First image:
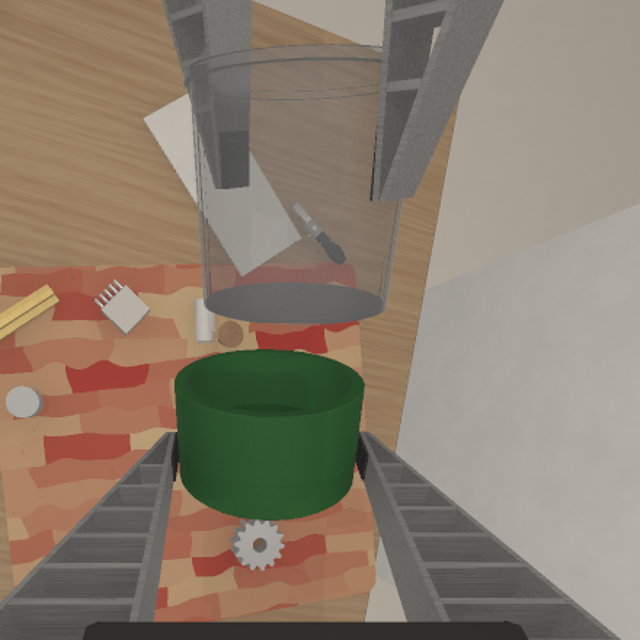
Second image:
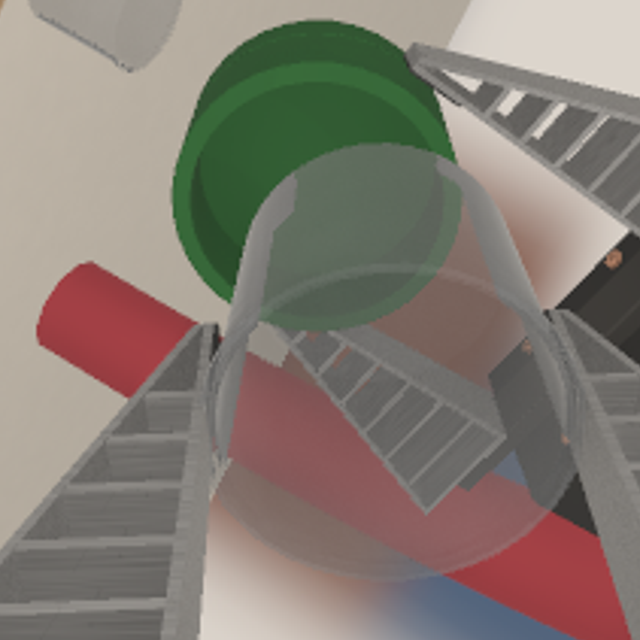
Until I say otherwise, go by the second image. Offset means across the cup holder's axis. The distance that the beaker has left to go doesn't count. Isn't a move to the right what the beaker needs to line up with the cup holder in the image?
No
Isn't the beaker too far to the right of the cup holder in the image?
Yes
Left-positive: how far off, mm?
-12 mm
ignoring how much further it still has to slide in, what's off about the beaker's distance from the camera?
it's too far
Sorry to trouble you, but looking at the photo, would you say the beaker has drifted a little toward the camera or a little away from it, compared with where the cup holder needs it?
away
